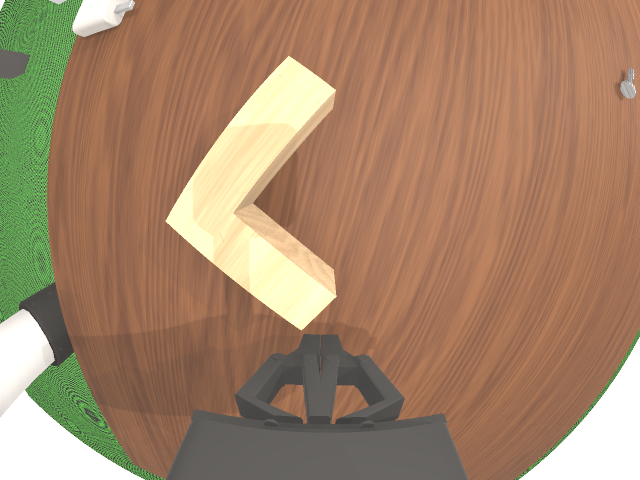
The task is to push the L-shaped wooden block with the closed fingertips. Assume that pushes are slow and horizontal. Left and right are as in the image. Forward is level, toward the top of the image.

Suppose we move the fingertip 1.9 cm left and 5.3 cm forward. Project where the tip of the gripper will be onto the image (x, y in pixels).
(281, 255)

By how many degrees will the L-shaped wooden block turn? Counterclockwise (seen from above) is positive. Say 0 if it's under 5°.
0

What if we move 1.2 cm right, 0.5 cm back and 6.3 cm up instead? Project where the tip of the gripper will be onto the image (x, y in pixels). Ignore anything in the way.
(350, 444)

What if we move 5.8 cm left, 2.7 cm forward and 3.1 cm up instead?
(191, 330)

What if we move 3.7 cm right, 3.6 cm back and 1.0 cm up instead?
(380, 394)
